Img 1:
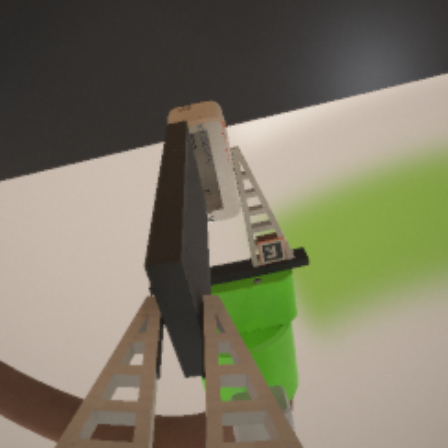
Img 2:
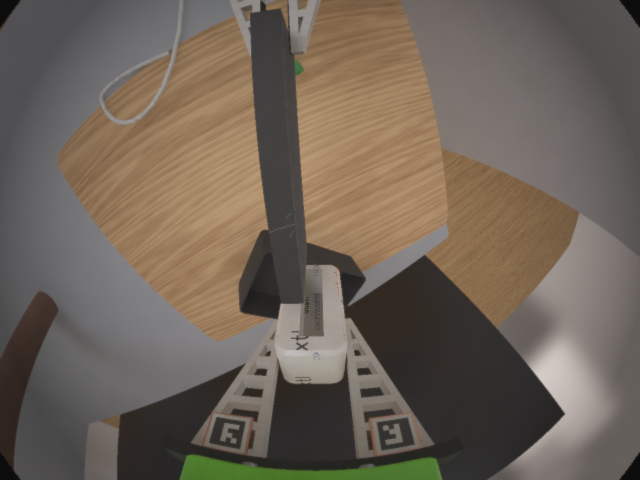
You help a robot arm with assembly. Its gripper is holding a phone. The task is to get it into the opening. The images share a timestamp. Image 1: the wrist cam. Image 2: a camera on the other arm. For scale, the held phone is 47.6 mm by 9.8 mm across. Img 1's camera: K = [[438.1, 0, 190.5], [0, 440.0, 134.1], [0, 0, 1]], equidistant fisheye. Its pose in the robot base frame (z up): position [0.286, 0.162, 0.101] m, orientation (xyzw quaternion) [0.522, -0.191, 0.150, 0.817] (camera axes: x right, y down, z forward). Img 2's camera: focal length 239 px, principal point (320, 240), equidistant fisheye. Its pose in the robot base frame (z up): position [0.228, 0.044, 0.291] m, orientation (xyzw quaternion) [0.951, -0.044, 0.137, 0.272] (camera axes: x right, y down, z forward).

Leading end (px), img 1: (187, 165)
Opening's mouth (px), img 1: (206, 173)
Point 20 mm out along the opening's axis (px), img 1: (208, 191)
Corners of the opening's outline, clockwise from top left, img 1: (186, 134), (207, 129), (223, 208), (205, 212)
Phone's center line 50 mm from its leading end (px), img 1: (186, 216)
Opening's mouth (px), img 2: (312, 297)
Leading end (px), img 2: (296, 272)
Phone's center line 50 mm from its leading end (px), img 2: (285, 175)
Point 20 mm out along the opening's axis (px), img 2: (310, 265)
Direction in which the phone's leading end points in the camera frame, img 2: [0.05, 0.88, 0.47]
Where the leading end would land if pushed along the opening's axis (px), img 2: (297, 284)
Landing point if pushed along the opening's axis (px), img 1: (187, 158)

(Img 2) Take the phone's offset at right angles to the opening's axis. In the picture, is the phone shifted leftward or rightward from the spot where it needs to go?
It's shifted leftward.

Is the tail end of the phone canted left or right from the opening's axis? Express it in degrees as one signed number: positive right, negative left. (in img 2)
-1.2

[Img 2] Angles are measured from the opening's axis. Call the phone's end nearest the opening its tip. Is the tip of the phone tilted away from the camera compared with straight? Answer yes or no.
no

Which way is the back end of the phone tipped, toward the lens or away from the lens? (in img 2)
Away from the lens

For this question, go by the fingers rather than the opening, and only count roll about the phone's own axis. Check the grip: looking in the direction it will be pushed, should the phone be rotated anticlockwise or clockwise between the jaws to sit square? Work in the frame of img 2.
It should be rotated clockwise between the jaws.

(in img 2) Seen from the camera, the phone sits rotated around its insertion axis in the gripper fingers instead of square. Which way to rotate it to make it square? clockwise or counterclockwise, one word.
clockwise

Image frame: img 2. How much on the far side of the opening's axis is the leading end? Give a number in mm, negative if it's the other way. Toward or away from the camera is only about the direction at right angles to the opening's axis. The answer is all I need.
11

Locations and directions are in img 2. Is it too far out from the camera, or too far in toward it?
Too far out from the camera, 11 mm.

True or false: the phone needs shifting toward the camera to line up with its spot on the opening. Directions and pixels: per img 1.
False
